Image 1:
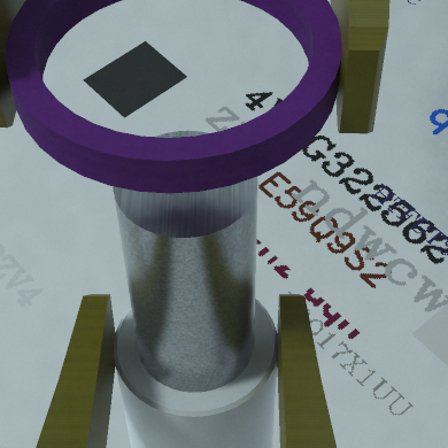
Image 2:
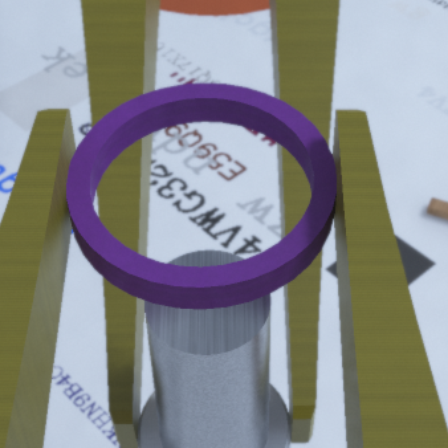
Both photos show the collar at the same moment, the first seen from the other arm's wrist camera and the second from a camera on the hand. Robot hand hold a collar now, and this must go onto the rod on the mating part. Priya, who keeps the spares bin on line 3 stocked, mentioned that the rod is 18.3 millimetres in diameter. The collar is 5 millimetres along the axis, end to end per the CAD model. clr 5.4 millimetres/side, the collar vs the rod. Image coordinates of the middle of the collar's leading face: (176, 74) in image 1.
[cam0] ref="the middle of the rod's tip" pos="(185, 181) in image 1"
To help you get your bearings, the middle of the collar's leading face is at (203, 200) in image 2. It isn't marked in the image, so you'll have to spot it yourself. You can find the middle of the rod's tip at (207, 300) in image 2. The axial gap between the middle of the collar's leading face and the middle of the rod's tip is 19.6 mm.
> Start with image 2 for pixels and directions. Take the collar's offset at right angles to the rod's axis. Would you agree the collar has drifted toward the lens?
No
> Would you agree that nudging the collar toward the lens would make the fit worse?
No
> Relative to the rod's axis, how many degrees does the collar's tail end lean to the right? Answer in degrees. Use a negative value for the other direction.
0
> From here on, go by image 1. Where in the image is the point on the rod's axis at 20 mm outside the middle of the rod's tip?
(177, 57)
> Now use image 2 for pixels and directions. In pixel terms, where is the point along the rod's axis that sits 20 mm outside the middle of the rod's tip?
(203, 211)
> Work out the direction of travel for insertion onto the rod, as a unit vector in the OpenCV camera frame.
[-0.01, 0.70, 0.71]
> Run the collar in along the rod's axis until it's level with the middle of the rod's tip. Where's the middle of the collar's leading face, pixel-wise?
(207, 287)
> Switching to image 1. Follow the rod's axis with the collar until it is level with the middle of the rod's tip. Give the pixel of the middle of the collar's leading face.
(184, 195)
